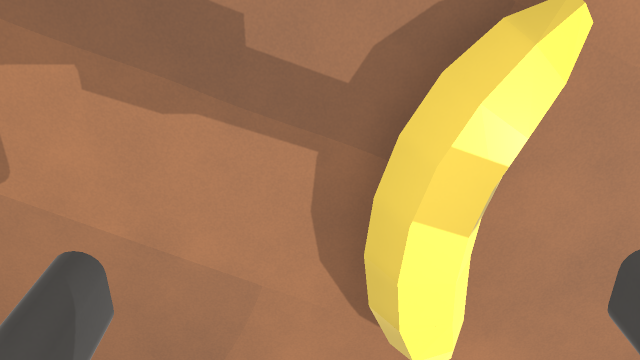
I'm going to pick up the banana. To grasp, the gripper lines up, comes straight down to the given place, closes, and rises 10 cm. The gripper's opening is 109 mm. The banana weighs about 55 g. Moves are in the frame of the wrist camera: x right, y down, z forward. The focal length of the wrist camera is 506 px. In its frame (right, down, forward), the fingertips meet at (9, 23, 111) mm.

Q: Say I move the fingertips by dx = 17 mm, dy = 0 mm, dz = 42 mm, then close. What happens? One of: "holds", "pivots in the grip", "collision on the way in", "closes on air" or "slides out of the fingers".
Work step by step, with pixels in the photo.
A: Open fingertips: (227, 258) and (588, 255)
Their height above the table: 8 mm
Way in: clear.
The fingers overlap it by 18 mm from their tips.
Width at the pads: 30 mm
Once gripped, the pads press on it head-on.
Weight: about 55 g
Center of mass: (446, 209), 18 mm horizontally from the middle of where it's gripped
The pads can hold that.
Answer: holds

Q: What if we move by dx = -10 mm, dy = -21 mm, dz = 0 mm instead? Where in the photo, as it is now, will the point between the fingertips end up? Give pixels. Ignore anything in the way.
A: (314, 189)

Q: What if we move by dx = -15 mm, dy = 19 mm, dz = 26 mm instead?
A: (299, 335)

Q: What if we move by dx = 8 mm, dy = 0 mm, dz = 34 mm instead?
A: (380, 260)

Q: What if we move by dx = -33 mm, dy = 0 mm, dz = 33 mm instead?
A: (235, 261)

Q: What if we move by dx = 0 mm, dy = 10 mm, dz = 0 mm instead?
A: (362, 331)

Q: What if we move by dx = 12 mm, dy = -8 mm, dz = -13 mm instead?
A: (432, 258)
